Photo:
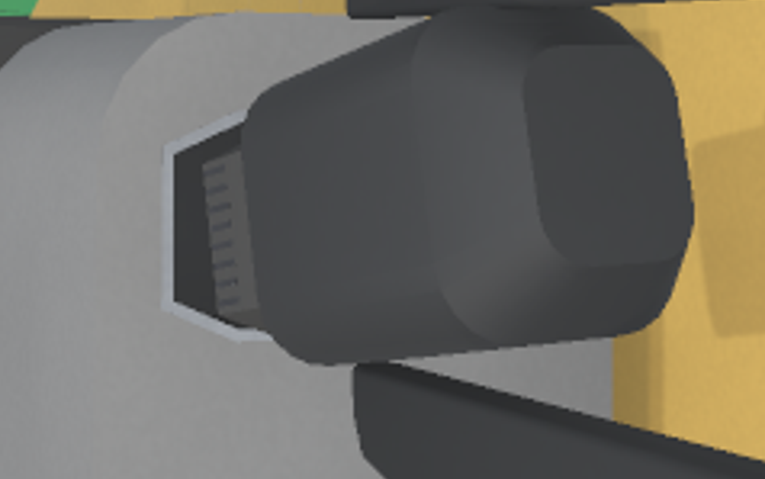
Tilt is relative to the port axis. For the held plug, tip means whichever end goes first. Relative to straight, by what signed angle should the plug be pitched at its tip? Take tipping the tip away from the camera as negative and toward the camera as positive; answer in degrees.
+2°

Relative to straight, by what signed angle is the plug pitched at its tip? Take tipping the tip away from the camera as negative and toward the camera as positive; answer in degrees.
-2°

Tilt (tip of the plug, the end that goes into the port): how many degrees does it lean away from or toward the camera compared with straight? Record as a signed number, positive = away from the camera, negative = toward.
2°

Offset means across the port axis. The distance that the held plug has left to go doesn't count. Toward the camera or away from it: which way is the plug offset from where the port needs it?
Toward

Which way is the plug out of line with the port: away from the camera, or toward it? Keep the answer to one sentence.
It is out of line toward the camera.

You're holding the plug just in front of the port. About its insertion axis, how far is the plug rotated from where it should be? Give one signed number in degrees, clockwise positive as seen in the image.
-2°

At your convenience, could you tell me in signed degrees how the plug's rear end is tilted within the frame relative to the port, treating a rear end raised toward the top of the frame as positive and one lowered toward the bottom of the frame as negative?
+11°
